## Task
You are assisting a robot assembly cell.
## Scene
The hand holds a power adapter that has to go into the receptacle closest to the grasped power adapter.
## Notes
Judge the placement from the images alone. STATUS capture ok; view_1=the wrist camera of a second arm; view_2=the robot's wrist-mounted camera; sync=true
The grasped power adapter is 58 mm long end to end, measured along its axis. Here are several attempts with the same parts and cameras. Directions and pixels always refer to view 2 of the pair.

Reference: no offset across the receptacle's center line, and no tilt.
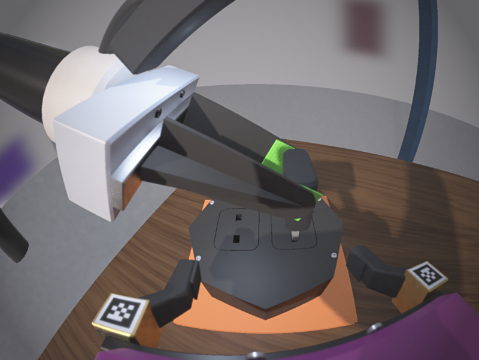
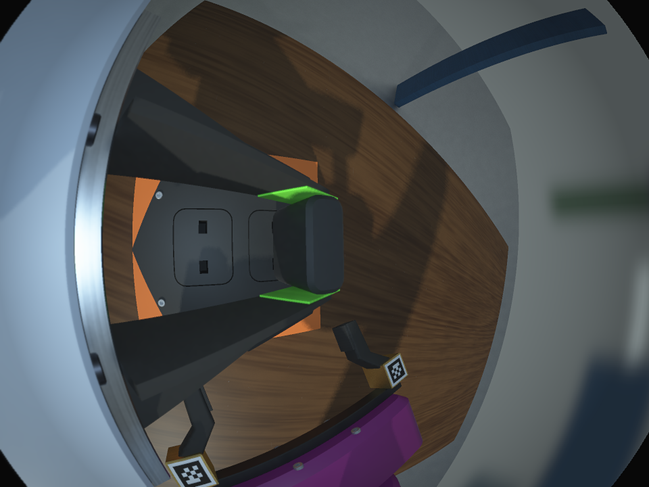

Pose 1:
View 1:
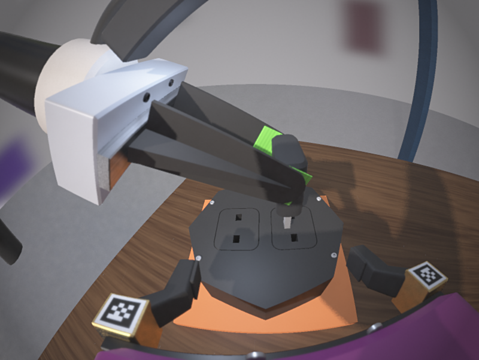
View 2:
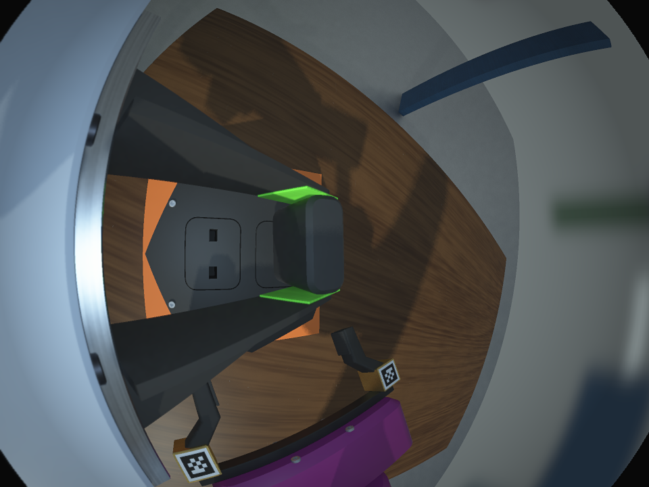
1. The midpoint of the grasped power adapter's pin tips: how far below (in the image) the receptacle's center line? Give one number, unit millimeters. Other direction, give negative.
-5.6
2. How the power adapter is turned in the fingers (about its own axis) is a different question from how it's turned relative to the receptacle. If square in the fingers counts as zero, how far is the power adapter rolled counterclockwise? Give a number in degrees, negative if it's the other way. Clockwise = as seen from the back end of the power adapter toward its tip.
0
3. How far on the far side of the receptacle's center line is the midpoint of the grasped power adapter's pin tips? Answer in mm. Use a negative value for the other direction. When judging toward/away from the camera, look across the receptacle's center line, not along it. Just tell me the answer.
-6.5
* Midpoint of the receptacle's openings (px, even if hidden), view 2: (280, 254)
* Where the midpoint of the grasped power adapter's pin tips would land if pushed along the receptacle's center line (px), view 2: (271, 245)

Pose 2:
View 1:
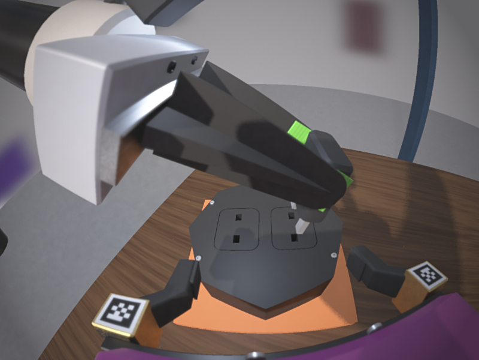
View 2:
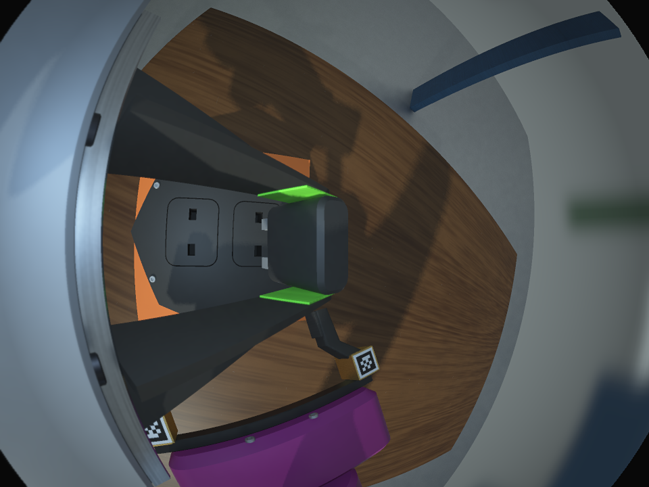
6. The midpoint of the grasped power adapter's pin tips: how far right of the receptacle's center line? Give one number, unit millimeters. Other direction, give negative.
-0.1
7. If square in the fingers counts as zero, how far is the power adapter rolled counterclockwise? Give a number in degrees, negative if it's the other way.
0
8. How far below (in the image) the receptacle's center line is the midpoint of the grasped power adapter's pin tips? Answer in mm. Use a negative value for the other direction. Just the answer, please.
+6.3
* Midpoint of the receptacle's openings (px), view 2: (258, 234)
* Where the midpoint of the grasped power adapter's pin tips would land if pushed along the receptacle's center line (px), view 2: (258, 243)
